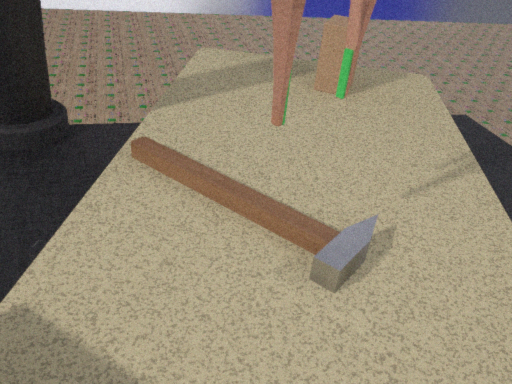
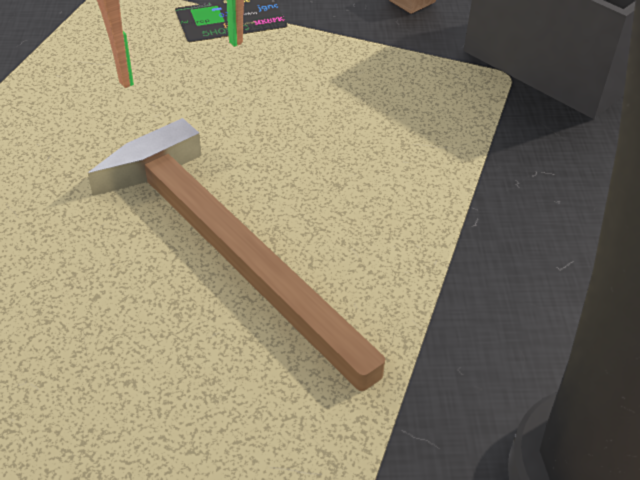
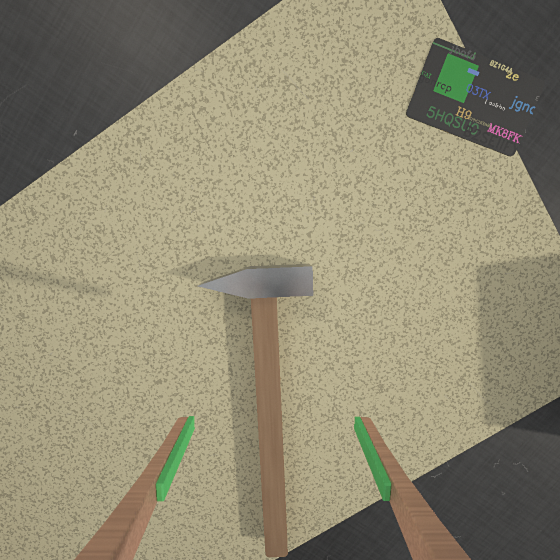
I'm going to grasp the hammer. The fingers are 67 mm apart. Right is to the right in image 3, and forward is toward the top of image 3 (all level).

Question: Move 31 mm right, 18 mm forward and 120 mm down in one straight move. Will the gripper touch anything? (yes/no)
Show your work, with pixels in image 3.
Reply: Path of the gripper's tip: (274, 422) to (313, 310)
Height above the table: 109 mm to -11 mm
After 98 mm, a finger hits the hammer at (262, 320).
Answer: yes

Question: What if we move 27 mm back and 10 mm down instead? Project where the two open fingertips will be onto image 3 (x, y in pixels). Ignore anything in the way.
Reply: (203, 463) and (346, 463)

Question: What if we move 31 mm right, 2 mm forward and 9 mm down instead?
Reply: (268, 404) and (416, 405)
